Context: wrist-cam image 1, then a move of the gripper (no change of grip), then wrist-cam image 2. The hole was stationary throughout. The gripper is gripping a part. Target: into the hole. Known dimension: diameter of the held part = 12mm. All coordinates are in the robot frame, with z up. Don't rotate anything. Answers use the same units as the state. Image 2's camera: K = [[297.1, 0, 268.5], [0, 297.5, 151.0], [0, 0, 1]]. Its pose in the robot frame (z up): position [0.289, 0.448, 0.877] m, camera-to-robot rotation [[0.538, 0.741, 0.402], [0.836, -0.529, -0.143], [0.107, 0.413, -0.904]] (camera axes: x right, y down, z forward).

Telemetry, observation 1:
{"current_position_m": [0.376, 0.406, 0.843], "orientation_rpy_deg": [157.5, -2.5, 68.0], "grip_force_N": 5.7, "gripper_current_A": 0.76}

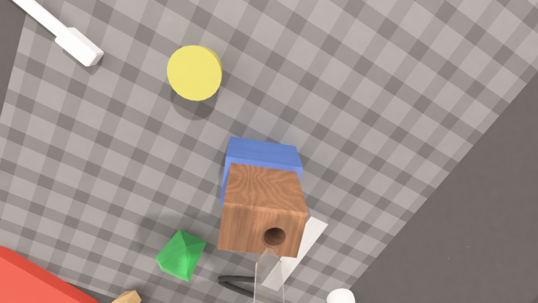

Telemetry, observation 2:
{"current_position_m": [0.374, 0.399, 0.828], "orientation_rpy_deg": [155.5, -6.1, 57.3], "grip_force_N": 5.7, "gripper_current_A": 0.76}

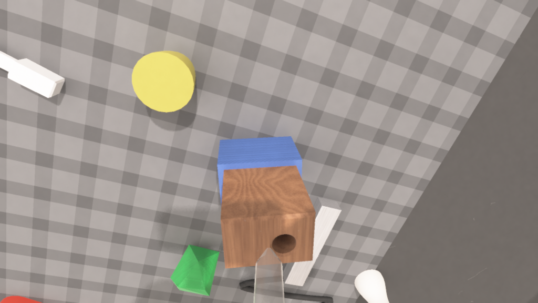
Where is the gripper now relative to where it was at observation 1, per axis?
[-0.002, -0.007, -0.015]
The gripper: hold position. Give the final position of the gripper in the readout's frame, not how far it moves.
[0.374, 0.399, 0.828]
